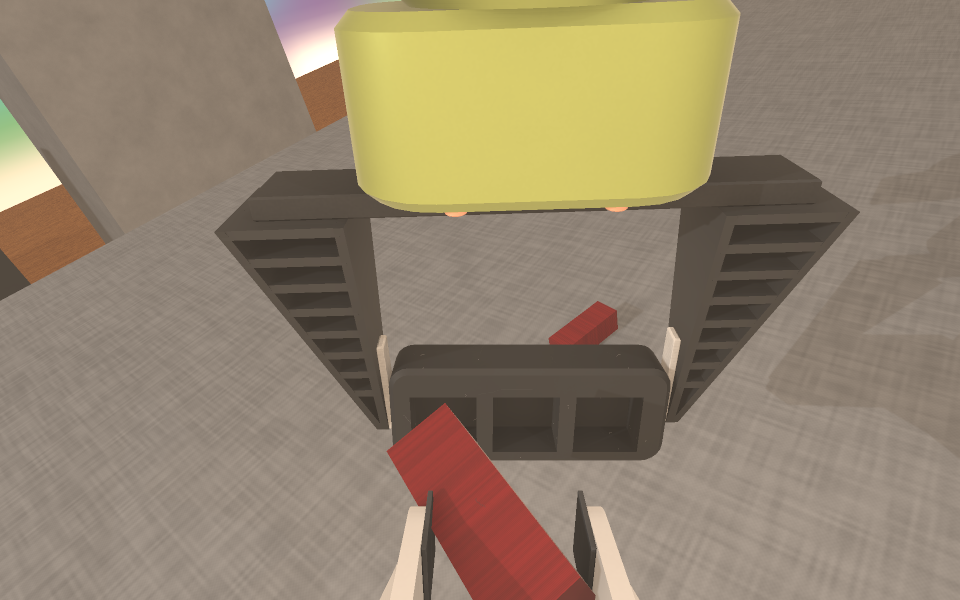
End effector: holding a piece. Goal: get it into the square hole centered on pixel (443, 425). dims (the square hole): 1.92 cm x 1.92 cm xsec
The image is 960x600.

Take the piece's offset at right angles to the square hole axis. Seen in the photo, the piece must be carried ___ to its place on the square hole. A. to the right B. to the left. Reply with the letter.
A

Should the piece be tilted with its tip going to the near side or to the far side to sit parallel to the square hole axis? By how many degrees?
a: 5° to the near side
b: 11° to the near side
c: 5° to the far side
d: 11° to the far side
c

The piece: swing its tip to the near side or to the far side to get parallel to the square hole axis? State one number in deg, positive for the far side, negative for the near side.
5

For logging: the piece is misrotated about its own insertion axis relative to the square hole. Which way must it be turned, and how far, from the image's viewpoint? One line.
clockwise 29 degrees

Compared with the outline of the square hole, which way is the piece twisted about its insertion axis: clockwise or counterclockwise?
It's twisted counterclockwise.

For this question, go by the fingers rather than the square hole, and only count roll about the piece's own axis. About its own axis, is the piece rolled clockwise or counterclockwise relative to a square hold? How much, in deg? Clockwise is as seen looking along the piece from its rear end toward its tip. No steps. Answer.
26° counterclockwise

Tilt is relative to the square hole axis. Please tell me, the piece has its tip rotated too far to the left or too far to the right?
Too far to the left.

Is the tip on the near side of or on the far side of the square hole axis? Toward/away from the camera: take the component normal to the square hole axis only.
near side

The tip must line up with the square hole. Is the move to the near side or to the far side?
far side

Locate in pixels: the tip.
(432, 444)

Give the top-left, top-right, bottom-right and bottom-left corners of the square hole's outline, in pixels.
(409, 397), (476, 397), (476, 452), (412, 452)

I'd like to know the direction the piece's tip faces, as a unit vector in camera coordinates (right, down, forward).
[-0.51, -0.45, 0.74]

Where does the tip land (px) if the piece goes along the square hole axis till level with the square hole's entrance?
(439, 385)

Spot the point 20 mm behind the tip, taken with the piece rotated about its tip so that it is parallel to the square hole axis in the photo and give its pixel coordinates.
(424, 505)
